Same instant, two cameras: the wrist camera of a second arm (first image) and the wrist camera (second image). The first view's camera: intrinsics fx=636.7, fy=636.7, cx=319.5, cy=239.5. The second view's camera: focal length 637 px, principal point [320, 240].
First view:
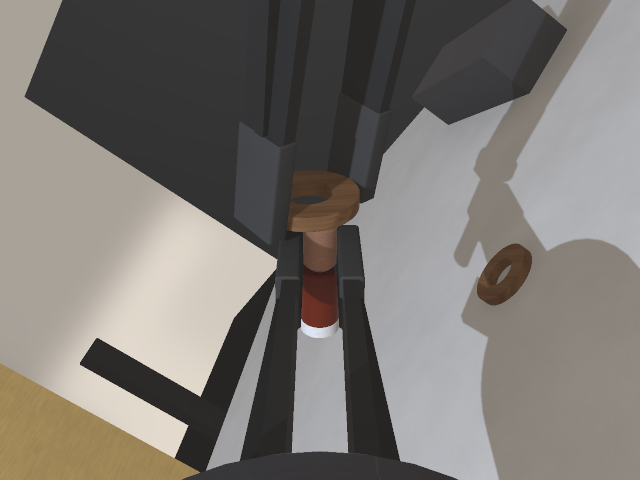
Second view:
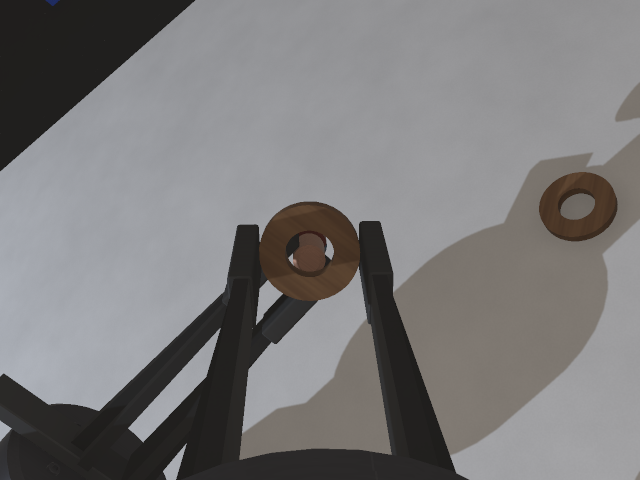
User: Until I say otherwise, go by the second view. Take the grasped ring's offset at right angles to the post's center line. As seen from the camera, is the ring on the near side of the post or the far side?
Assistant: near

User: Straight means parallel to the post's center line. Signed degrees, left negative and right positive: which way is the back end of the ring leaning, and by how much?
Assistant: -2°
